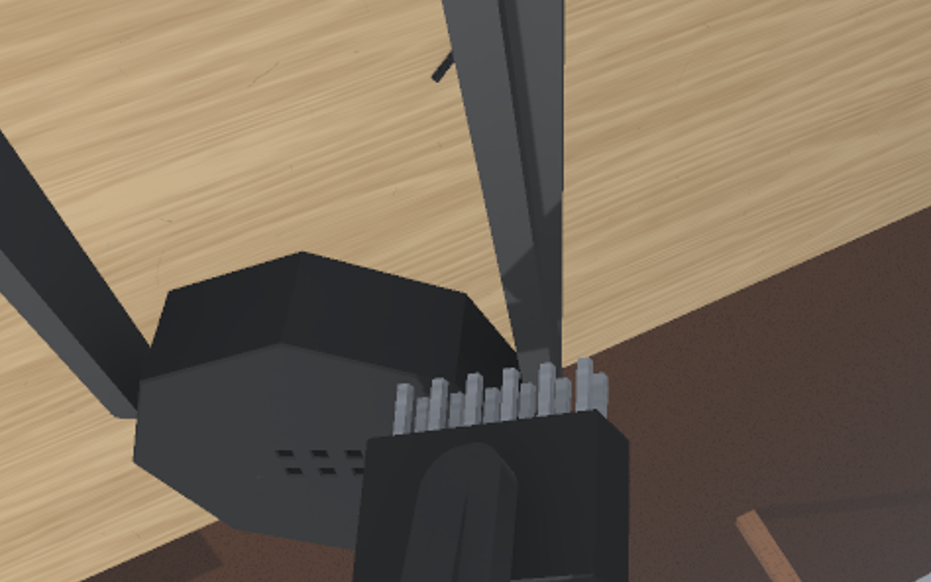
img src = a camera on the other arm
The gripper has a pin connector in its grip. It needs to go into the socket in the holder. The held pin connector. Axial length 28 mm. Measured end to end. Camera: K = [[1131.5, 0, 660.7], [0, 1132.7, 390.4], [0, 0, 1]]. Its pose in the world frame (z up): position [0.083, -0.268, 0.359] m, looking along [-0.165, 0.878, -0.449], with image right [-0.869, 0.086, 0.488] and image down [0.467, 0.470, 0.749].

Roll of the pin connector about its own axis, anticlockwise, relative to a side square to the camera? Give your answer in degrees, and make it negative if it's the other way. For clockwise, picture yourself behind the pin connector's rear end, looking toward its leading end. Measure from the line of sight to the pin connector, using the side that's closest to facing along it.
27
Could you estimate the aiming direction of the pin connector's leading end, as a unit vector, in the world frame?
[-0.49, -0.09, -0.86]
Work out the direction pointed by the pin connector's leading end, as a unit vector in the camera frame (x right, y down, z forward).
[0.00, -0.92, 0.39]
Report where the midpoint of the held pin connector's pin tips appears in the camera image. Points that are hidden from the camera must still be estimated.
(502, 380)
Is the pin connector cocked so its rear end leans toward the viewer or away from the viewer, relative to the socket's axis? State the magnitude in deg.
12° away
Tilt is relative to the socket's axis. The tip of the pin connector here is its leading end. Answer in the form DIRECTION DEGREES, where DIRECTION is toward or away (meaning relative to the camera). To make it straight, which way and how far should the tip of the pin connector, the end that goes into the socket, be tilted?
away 12
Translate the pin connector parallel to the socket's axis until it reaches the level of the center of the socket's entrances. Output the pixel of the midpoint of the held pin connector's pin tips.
(503, 365)
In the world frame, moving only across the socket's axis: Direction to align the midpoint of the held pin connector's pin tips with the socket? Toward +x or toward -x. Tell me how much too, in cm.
2.25 cm +x
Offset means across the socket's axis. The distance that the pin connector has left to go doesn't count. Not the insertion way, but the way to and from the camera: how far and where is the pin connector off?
29.6 mm too close to the camera
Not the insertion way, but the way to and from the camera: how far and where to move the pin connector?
29.6 mm farther from the camera
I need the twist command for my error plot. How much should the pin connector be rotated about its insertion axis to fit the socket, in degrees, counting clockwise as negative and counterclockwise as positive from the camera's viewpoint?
-19°
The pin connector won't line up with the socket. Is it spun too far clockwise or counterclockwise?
It's spun 19° too far counterclockwise.
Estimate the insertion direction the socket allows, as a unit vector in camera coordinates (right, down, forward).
[0.00, -0.82, 0.57]
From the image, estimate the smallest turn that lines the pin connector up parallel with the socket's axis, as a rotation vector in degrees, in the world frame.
[10, -1, -6]
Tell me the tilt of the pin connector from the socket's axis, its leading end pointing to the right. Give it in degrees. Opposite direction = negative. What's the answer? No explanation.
-3
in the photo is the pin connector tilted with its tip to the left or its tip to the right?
left
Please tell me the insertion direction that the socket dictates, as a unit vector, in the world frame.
[-0.48, 0.11, -0.87]
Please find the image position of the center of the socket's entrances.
(375, 464)
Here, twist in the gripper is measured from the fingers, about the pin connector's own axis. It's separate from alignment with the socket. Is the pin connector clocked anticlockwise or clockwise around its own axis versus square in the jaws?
Clockwise
